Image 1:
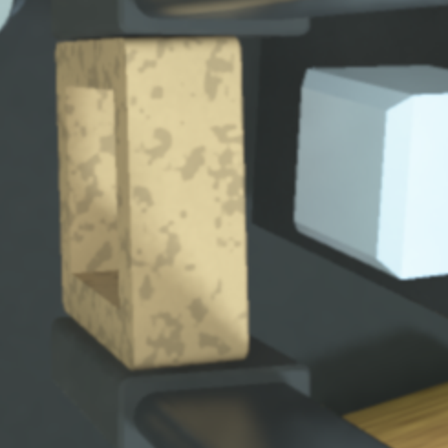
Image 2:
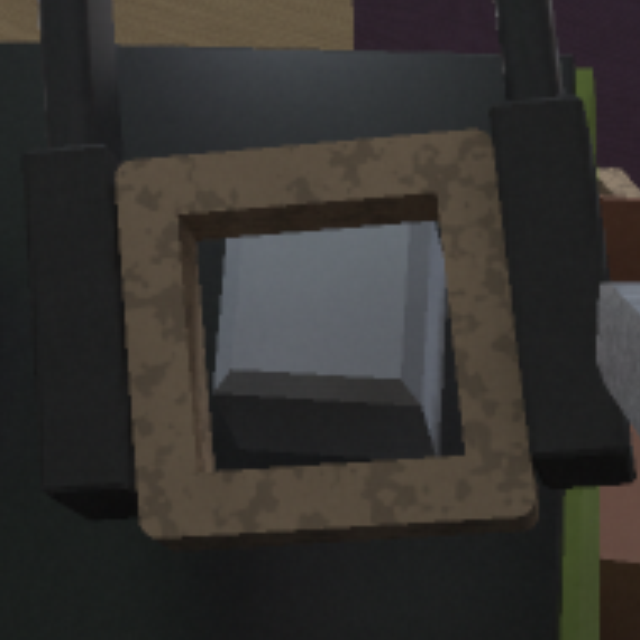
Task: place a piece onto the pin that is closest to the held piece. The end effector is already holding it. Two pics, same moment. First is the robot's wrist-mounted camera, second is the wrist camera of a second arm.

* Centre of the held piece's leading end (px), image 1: [193, 183]
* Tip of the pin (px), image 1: [337, 169]
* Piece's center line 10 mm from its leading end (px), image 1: [114, 187]
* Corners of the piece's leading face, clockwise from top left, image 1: [148, 40], [241, 35], [249, 362], [156, 300]
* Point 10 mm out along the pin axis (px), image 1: [265, 174]
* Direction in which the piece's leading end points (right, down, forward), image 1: [0.96, -0.03, 0.27]
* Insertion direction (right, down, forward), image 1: [0.90, -0.02, 0.44]
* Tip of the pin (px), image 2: [320, 294]
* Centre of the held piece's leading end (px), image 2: [330, 353]
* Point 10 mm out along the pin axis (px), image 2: [308, 259]
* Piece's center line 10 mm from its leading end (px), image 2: [320, 336]
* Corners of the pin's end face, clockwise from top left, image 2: [244, 213], [409, 220], [400, 379], [231, 369]
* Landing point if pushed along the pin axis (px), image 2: [346, 398]
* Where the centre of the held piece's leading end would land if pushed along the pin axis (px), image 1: [286, 176]
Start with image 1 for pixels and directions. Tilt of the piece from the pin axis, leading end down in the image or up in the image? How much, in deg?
Down, 1°
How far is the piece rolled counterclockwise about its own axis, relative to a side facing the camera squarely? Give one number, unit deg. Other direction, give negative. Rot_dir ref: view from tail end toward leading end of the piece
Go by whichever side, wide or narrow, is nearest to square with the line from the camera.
-7
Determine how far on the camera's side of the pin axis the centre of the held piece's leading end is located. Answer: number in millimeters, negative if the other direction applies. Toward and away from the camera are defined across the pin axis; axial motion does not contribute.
-11.3
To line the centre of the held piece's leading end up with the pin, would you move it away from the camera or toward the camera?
Toward
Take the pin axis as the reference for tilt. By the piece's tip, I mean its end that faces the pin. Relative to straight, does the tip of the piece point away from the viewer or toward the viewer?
toward
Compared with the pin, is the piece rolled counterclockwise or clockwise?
Counterclockwise
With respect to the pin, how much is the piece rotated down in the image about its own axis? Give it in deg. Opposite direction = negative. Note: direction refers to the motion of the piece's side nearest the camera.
-8
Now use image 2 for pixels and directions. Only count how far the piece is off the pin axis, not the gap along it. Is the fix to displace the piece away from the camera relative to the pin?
Yes
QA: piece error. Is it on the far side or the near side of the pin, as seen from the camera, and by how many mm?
Near side, 11.2 mm
